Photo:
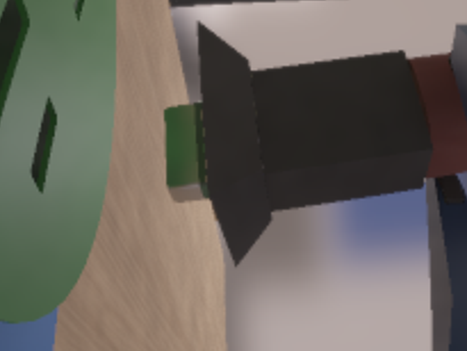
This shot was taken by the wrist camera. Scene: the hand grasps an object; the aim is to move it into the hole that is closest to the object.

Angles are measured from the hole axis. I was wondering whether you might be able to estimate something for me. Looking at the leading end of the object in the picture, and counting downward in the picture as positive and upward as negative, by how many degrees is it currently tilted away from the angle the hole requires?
+5°
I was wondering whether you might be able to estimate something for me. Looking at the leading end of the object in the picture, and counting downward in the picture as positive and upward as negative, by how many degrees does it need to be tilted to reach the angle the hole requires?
-5°
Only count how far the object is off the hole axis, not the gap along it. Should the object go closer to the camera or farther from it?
Closer
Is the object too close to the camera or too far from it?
Too far
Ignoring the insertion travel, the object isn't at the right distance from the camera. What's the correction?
Bring it closer to the camera.
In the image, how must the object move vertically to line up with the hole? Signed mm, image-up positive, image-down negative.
+3.4 mm
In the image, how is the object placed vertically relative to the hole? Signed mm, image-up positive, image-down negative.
-3.4 mm
